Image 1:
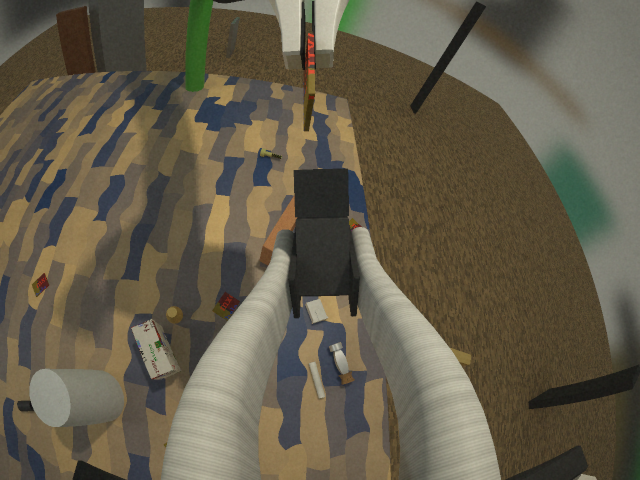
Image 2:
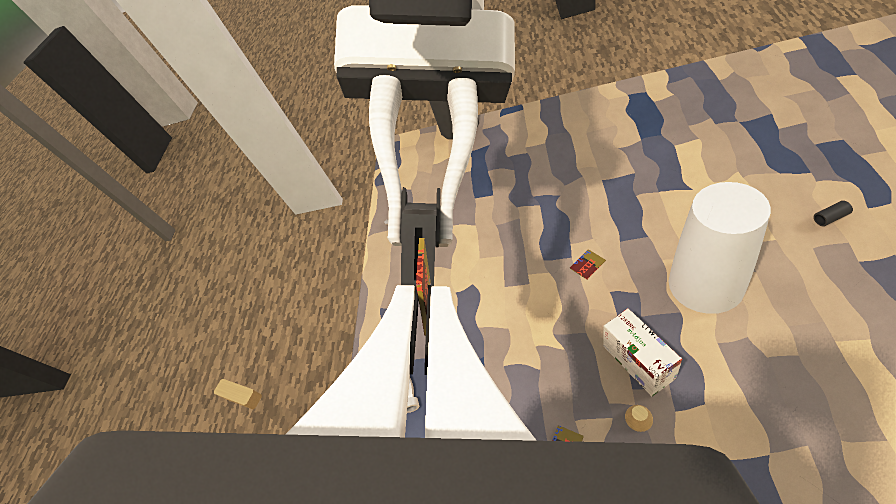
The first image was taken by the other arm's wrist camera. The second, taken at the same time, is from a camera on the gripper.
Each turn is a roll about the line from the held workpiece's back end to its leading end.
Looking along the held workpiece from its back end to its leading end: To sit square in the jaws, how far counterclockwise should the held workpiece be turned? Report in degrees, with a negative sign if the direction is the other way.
-8
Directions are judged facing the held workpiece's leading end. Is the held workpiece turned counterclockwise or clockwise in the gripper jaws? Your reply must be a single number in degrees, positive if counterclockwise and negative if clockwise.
-8
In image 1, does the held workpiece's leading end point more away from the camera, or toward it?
Toward
